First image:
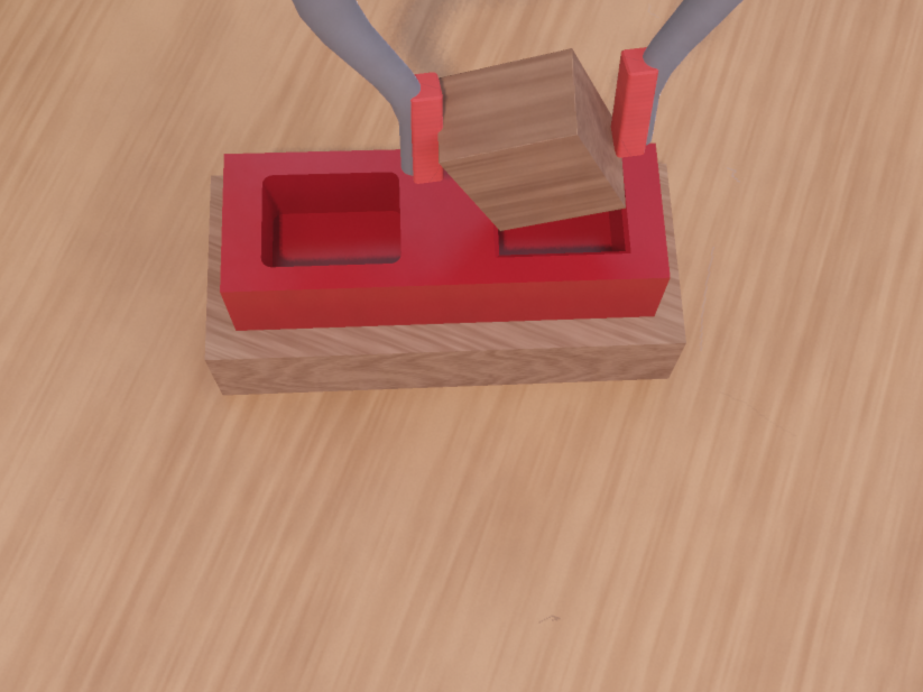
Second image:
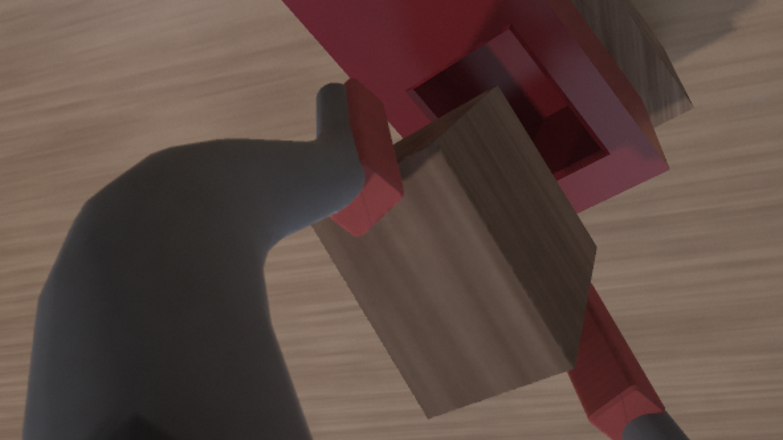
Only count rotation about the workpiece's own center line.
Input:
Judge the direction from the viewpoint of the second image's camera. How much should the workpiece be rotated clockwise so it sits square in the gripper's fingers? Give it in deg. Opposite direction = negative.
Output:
-9.0
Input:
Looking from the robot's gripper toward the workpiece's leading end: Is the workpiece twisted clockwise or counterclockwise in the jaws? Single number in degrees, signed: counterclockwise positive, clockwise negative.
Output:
-9.0
